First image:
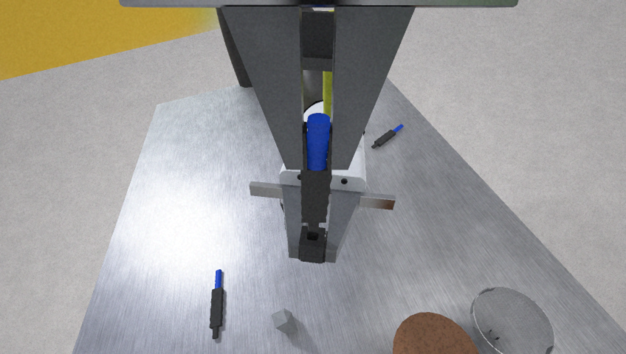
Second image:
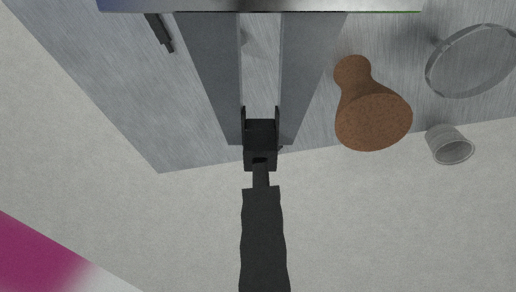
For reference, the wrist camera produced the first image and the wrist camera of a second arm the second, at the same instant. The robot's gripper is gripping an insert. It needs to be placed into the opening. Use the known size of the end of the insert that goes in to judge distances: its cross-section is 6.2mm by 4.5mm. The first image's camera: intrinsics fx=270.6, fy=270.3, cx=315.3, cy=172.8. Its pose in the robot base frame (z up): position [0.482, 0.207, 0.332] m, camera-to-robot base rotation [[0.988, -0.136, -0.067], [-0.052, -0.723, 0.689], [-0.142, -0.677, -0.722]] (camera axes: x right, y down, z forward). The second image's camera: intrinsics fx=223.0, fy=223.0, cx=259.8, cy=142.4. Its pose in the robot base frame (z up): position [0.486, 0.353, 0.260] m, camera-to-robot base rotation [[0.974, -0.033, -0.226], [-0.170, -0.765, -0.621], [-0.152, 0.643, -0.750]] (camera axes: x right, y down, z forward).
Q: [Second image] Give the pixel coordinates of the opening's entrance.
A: (260, 161)

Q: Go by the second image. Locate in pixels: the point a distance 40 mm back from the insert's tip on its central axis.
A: (265, 280)

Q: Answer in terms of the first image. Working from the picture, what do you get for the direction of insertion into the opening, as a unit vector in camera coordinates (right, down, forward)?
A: [-0.01, 0.66, 0.75]

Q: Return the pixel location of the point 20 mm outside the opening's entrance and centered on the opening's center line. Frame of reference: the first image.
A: (312, 217)

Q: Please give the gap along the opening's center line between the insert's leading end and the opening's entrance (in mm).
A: 5.1 mm

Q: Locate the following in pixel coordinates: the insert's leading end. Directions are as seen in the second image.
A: (260, 166)

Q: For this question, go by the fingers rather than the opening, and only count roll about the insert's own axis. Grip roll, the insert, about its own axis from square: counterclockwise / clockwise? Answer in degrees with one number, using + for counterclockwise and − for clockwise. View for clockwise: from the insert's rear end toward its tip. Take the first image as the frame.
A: 1

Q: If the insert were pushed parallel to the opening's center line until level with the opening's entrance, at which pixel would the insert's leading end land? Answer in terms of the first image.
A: (313, 232)

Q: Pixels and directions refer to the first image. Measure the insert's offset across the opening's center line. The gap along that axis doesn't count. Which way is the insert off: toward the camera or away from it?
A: Away from the camera, 2.7 mm.

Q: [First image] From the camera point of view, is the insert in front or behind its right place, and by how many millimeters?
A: Behind, 2.7 mm

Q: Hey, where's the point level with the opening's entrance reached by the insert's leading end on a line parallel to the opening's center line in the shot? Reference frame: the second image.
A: (260, 157)

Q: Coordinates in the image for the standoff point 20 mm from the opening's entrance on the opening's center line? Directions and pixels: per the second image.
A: (260, 202)

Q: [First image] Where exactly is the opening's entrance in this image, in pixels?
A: (312, 236)

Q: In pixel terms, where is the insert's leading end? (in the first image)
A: (313, 227)

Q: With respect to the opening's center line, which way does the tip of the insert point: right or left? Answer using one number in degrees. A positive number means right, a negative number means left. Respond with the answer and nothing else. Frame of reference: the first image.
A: -1

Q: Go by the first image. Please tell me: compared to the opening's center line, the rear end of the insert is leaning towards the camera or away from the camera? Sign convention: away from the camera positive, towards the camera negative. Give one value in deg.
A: -3
